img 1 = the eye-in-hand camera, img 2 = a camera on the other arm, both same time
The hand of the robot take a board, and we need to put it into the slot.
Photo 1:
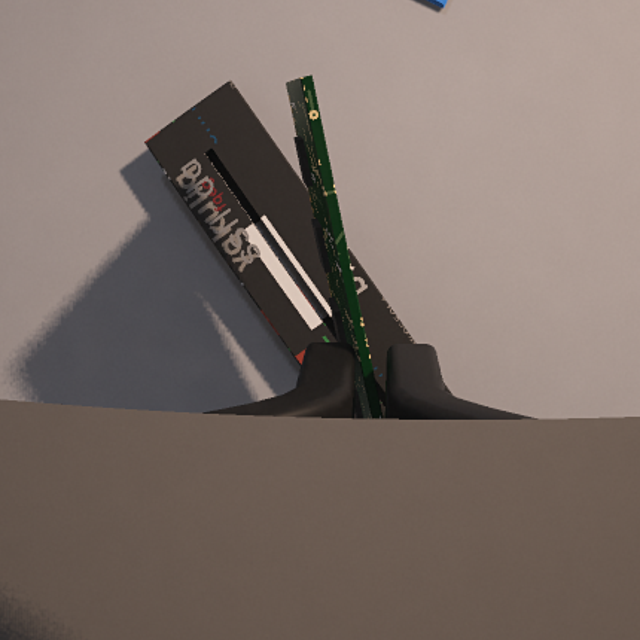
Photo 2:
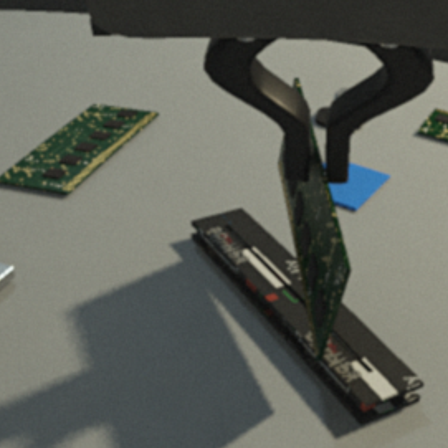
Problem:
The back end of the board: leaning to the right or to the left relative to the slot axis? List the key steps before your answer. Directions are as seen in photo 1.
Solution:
Leading end at [341, 323]
30 mm back along its center line: [365, 382]
If it were straight, that would be at [343, 348]
The difference has a component of 22.4 px to the right
At about 6.74 px/mm, that's 22.4 / 6.74 = 3.3 mm
Its back end leans asin(3.3 / 30) = 6° that way, so its leading end points to the left
Final answer: Right

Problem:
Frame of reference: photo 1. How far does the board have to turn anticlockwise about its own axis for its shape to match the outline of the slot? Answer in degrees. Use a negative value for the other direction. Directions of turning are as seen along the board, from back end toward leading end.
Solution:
23

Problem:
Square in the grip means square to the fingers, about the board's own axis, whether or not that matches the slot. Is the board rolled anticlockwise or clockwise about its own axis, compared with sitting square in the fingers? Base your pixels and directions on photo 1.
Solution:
Anticlockwise

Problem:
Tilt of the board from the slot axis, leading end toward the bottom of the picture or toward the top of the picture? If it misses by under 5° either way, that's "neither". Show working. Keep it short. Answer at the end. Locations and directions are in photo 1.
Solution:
Leading end at [341, 323]
30 mm back along its center line: [365, 382]
If it were straight, that would be at [343, 348]
The difference has a component of 34.6 px toward the bottom of the picture
At about 6.61 px/mm, that's 34.6 / 6.61 = 5.2 mm
Its back end leans asin(5.2 / 30) = 10° that way, so its leading end points toward the top of the picture
Final answer: Up

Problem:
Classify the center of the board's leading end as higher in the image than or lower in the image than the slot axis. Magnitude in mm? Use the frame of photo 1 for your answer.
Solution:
3.4 mm higher
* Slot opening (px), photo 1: [335, 332]
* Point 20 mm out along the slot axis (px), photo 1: [335, 347]
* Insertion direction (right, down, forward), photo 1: [-0.05, -0.03, 1.00]
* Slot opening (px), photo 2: [290, 289]
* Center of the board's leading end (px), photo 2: [297, 251]
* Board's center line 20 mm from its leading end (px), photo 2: [308, 205]
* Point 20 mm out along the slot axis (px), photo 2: [295, 239]
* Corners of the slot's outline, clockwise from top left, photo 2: [226, 228], [231, 227], [369, 367], [364, 369]
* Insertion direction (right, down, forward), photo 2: [-0.01, 0.70, 0.71]
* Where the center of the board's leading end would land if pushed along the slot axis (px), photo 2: [294, 284]
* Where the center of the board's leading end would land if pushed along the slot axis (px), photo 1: [340, 315]

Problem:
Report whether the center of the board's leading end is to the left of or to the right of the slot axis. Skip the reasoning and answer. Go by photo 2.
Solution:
Right

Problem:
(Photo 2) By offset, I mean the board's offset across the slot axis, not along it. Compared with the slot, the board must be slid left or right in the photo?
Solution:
Left
